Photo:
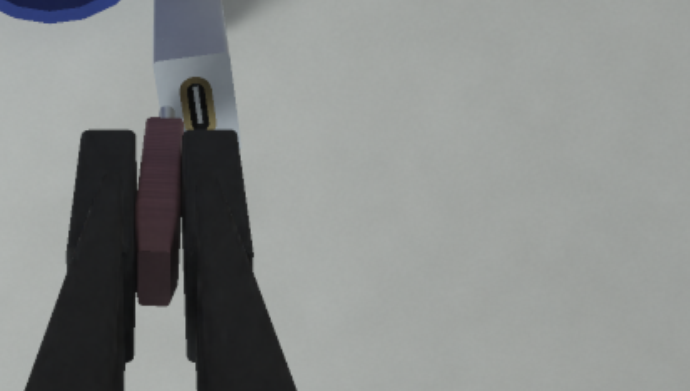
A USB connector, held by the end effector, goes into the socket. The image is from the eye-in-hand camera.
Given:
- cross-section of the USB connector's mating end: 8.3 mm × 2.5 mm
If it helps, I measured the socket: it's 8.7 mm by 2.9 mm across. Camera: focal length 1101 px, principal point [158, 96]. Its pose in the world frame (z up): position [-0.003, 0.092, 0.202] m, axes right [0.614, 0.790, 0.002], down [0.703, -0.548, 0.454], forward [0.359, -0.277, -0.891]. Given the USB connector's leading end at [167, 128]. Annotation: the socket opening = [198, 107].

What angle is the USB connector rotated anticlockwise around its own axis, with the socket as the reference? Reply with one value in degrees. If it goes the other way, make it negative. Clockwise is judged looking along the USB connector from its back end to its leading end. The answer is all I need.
-8

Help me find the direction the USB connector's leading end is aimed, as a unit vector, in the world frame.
[0.03, 0.04, -1.00]

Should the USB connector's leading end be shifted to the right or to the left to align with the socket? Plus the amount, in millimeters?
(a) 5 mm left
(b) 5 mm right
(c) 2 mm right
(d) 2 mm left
b

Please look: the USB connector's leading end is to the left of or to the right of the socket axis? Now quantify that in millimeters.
left, 5 mm

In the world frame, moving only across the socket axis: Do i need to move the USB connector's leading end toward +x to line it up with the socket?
yes

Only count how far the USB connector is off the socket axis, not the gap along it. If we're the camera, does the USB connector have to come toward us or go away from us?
toward us

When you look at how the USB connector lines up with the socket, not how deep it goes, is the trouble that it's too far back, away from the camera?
Yes

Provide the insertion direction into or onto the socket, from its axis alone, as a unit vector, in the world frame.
[0.00, 0.00, -1.00]

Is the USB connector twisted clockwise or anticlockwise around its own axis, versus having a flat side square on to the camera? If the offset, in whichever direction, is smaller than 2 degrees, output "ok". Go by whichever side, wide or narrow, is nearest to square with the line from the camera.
anticlockwise

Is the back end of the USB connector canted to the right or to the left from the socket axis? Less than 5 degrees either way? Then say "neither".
neither

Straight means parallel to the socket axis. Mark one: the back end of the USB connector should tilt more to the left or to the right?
right

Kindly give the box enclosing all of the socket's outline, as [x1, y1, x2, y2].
[186, 83, 209, 131]

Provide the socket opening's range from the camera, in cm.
17.5 cm

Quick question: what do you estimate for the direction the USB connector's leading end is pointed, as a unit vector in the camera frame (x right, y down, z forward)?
[0.05, -0.46, 0.89]

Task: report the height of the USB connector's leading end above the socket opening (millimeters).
2 mm

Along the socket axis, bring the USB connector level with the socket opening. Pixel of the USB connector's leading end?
[166, 121]
